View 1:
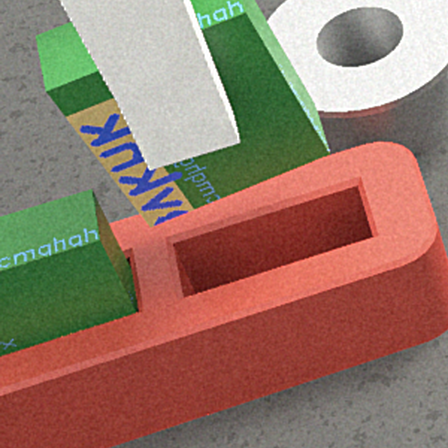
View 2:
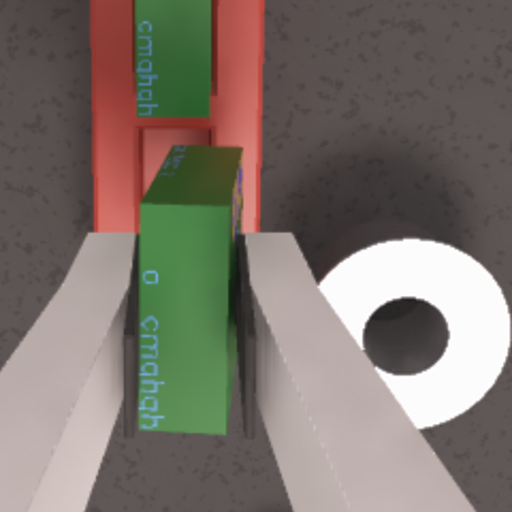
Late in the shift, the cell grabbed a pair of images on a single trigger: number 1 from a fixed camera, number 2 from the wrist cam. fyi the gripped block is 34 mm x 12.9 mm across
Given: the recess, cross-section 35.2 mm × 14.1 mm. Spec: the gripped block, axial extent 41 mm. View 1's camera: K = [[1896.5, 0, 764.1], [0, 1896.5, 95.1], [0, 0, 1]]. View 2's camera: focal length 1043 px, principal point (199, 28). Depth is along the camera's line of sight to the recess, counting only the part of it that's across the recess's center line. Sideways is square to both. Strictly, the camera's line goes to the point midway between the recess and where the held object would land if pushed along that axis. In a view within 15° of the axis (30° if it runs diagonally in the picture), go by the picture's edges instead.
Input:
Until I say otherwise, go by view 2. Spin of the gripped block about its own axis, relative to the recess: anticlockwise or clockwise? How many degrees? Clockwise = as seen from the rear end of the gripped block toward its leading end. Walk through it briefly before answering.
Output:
Across its leading end, its midline runs from (172, 235) to (242, 238)
Matched to the recess, that would run from (172, 235) to (242, 238)
So it's rolled about 0°
So: 0°
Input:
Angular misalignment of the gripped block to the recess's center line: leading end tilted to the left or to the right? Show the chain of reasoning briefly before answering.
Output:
Leading end at (207, 236)
30 mm back along its center line: (191, 293)
If it were straight, that would be at (209, 317)
The difference has a component of 18.8 px to the left
At about 6.43 px/mm, that's 18.8 / 6.43 = 2.9 mm
Its rear end leans asin(2.9 / 30) = 6° that way, so its leading end points to the right
So: Right
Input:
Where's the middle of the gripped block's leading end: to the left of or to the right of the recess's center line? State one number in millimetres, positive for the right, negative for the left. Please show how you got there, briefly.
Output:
Leading end at (207, 236), recess at (174, 215)
Gap along the axis ≈ 14.4 mm
Pushed straight in, it lands at (206, 206)
Its miss has a component of 31.1 px to the right
Scale that way ≈ 5.07 px/mm
Offset = 31.1 / 5.07 = 6.1 mm
So: 6.1
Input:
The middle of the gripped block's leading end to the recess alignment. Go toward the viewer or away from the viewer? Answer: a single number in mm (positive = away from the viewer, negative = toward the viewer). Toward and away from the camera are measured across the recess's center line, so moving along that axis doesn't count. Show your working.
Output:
View 2: leading end at (207, 236), recess at (174, 215)
View 1: leading end at (234, 164), recess at (271, 236)
Let g be the gap along the axis, d the offset away from view 2's camera, and s the offset to the right in view 2
s ≈ 6.1 mm
In view 2 it looks 3.6 mm out along the axis: 0.39 g + 0.92 d - 0.03 s = 3.6
In view 1 it looks 14.6 mm out along the axis: 0.7 g - 0.07 d + 0.71 s = 14.6
Solving: g = 14.5 mm, d = -2.0 mm
So: 2.0
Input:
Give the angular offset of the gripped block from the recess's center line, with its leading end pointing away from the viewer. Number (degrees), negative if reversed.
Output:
7
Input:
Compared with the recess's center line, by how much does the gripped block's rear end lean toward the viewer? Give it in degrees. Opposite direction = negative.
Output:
7
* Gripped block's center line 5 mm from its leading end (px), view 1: (223, 149)
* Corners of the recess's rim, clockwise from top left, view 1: (171, 239), (356, 181), (372, 233), (181, 294)
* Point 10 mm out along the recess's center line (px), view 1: (257, 200)
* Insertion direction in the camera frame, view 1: [0.07, 0.70, 0.71]
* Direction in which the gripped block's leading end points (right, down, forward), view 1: [0.16, 0.59, 0.79]
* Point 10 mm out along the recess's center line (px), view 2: (174, 236)
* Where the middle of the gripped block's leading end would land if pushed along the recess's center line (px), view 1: (255, 216)
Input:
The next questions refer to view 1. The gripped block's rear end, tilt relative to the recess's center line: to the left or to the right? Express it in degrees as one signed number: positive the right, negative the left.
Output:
-8
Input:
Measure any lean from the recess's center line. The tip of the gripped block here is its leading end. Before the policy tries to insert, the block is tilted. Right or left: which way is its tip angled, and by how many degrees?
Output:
Right, 8 degrees
